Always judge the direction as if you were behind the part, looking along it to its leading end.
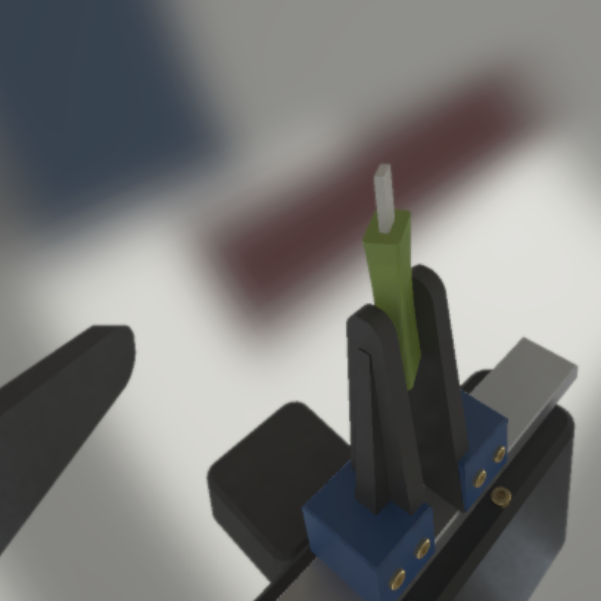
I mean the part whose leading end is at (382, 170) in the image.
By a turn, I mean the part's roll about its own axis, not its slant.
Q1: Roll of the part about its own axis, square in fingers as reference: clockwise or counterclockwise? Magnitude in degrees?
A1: 30° clockwise
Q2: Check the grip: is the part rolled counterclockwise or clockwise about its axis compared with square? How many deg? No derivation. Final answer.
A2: 30° clockwise
